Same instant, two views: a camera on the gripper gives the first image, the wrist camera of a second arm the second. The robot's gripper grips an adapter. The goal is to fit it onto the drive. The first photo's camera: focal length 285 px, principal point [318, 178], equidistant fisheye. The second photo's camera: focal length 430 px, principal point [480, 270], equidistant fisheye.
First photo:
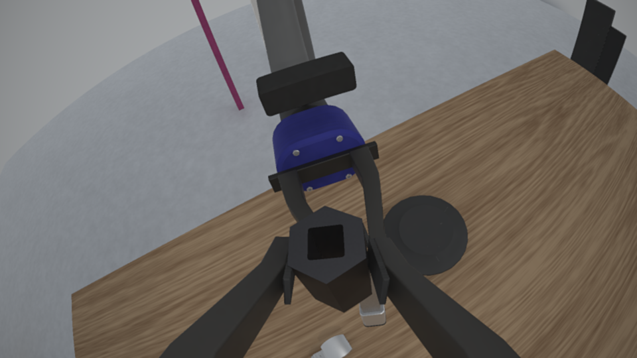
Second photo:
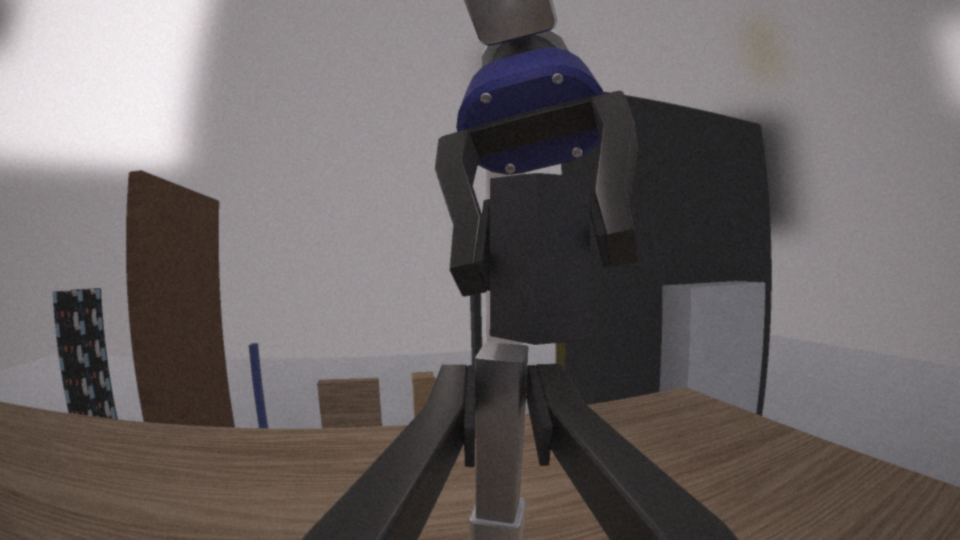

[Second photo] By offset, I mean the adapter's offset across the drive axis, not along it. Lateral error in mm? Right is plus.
10.5 mm
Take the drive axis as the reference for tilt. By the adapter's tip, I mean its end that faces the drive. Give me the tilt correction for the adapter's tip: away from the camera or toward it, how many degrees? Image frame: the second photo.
Away from the camera, 7.1°
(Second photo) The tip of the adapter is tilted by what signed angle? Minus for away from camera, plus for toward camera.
+7.1°
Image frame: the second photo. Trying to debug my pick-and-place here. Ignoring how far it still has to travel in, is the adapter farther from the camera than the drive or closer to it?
Farther
